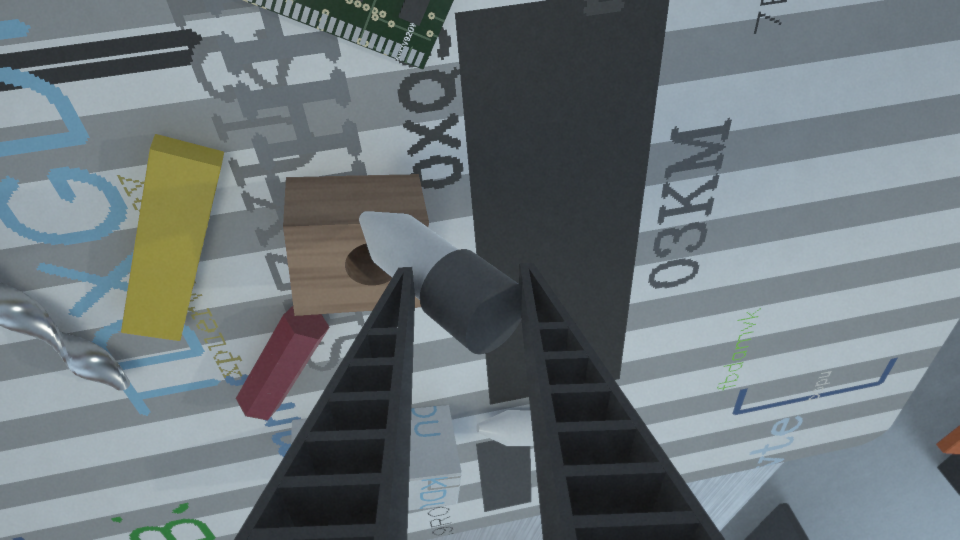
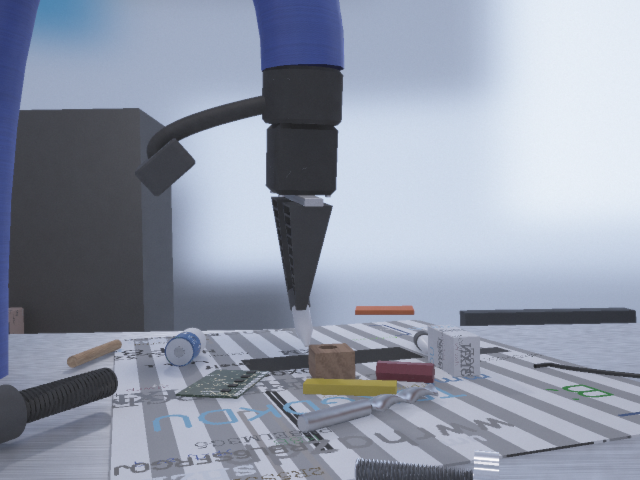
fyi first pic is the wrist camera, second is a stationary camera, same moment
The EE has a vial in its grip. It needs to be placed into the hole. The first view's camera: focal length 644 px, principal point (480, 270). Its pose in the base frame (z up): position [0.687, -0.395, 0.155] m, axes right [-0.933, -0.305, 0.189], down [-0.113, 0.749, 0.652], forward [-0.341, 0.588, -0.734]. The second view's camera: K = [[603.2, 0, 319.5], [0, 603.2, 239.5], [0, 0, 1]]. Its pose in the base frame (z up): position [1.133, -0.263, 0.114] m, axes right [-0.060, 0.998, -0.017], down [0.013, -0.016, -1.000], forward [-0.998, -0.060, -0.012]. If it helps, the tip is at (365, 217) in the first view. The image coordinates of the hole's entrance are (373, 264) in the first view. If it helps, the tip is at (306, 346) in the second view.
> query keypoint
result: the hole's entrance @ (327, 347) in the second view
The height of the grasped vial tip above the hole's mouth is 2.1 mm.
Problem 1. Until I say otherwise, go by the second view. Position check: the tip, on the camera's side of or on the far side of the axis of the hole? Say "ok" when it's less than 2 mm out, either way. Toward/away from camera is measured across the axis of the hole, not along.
camera's side
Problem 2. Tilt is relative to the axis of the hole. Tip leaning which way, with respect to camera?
Toward the camera.
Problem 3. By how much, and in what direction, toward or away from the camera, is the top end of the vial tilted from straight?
29° away from the camera
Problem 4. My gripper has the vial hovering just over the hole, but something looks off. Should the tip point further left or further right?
Further left.
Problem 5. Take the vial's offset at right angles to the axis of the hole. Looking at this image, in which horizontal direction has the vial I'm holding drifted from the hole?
To the left.
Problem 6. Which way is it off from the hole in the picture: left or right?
Left
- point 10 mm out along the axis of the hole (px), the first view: (376, 289)
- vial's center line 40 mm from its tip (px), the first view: (471, 299)
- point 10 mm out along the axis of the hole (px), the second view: (327, 334)
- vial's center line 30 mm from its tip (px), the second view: (301, 311)
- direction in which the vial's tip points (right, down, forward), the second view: [0.17, 0.86, -0.47]
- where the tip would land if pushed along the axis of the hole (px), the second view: (307, 348)
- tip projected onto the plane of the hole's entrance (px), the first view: (364, 212)
